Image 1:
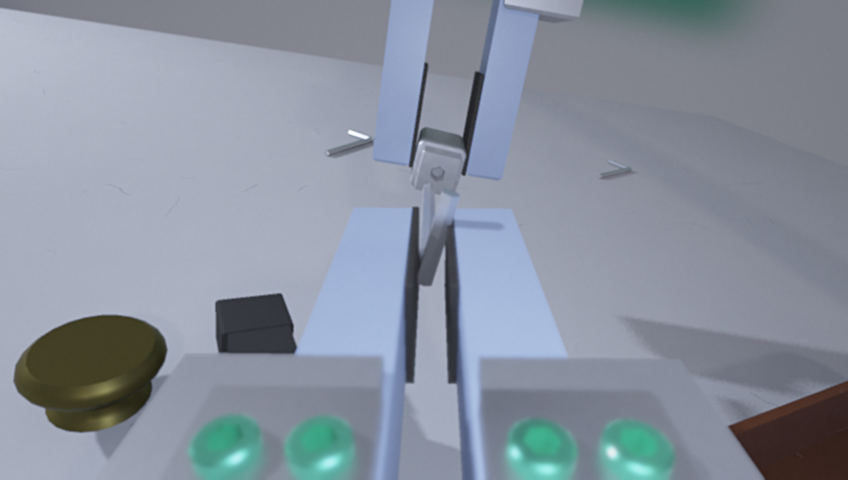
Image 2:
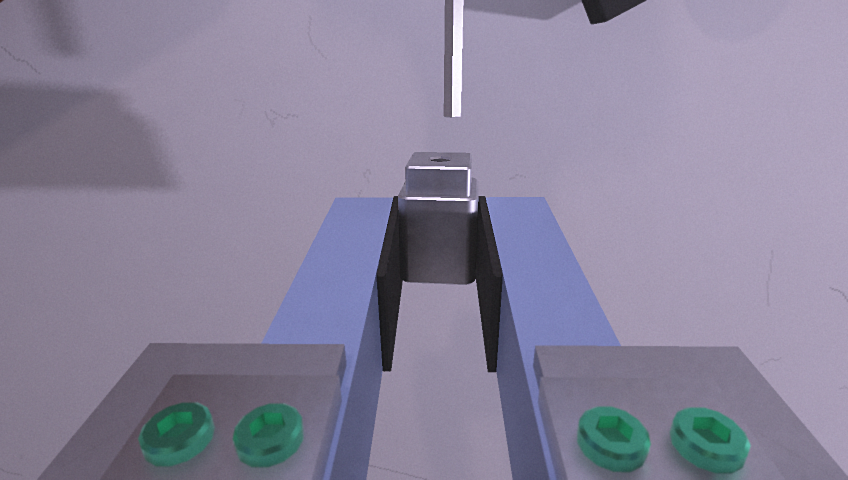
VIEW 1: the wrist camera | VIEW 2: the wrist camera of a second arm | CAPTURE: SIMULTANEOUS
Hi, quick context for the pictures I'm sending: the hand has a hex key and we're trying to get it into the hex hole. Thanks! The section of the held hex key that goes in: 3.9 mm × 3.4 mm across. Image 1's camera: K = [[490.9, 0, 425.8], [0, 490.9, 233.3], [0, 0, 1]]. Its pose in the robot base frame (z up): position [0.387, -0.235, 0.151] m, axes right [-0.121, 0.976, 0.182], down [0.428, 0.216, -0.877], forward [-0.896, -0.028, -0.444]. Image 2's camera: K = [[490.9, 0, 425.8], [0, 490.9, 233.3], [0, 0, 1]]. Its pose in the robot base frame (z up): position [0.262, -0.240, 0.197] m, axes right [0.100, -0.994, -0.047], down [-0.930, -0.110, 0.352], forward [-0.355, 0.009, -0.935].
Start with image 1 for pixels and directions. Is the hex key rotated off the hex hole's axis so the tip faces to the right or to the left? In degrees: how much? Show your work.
Tip at [428, 188]
50 mm back along its center line: [426, 269]
If it were straight, that would be at [426, 272]
The difference has a component of 0.2 px to the right
At about 4.82 px/mm, that's 0.2 / 4.82 = 0.0 mm
Its tail end leans asin(0.0 / 50) = 0° that way
Final answer: 0°

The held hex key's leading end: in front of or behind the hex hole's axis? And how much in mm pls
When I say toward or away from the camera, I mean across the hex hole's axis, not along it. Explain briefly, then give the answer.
Image 1: tip at [428, 188], hex hole at [437, 174]
Image 2: tip at [452, 116], hex hole at [440, 159]
Let g be the gap along the axis, d the offset away from image 1's camera, and s the offset to the right in image 1
s ≈ -2.7 mm
In image 1 it looks 4.2 mm out along the axis: 0.32 g + 0.95 d + 0.03 s = 4.2
In image 2 it looks 8.3 mm out along the axis: 0.97 g + 0.22 d - 0.04 s = 8.3
Solving: g = 8.0 mm, d = 1.8 mm
Final answer: Behind, 1.8 mm
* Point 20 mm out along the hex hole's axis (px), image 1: [438, 197]
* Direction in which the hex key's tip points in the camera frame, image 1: [0.01, -0.42, 0.91]
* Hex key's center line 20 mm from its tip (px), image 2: [454, 5]
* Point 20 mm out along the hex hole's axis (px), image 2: [440, 52]
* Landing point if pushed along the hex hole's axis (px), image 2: [451, 156]
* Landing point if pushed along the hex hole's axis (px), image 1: [429, 179]

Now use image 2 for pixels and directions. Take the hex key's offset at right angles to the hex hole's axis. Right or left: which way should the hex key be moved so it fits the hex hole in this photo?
left

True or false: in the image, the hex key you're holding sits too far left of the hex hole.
False
